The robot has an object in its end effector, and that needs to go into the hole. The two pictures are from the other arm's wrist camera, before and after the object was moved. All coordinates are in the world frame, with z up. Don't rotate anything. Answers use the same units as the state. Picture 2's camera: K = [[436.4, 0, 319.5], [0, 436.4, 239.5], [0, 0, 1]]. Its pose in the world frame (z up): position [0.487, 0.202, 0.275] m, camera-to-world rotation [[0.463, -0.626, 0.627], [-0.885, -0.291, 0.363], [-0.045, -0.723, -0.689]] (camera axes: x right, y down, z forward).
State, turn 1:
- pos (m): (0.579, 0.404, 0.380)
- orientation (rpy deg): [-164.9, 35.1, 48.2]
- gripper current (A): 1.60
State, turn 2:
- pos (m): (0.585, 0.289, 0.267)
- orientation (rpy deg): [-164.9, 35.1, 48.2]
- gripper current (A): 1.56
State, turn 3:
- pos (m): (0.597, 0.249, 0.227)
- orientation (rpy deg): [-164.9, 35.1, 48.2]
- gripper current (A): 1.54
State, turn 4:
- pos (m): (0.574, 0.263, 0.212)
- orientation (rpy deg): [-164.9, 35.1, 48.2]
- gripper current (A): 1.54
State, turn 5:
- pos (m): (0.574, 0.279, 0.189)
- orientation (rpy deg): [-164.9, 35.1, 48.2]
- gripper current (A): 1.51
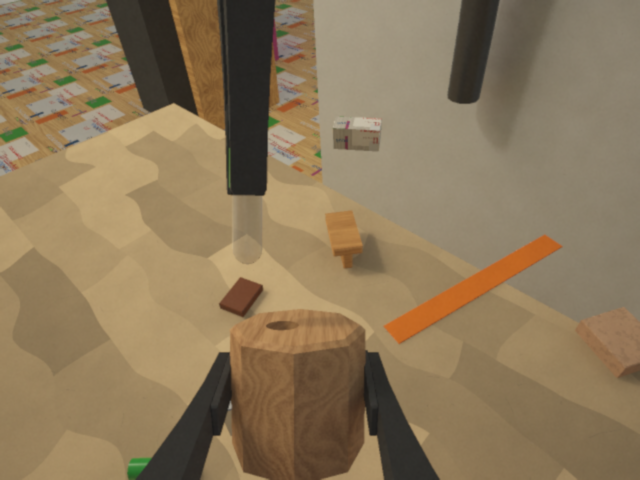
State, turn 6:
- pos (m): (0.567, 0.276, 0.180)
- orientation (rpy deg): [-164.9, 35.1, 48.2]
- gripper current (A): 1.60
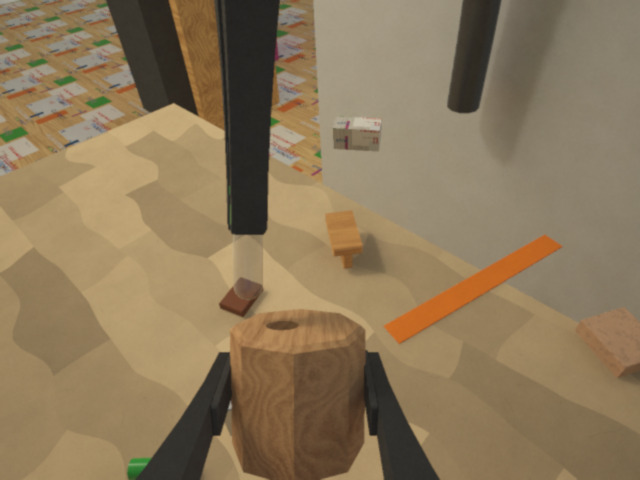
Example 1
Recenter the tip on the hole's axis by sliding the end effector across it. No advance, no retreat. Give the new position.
(0.571, 0.265, 0.181)
